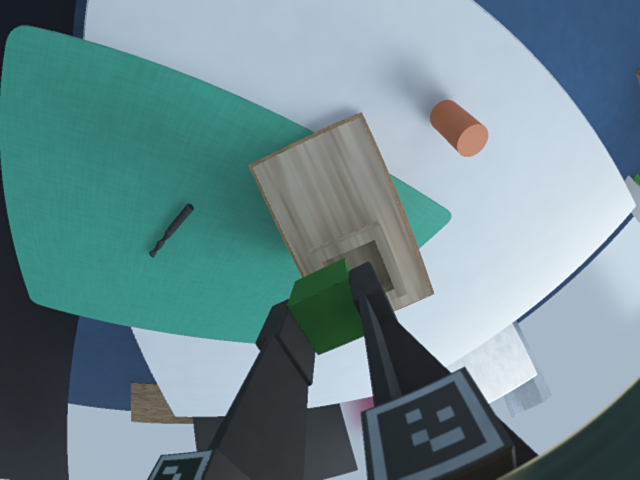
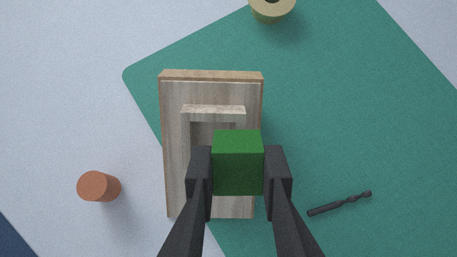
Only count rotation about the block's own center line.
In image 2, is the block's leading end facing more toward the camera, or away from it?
Away
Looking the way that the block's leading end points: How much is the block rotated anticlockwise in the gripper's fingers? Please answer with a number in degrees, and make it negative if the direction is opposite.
0
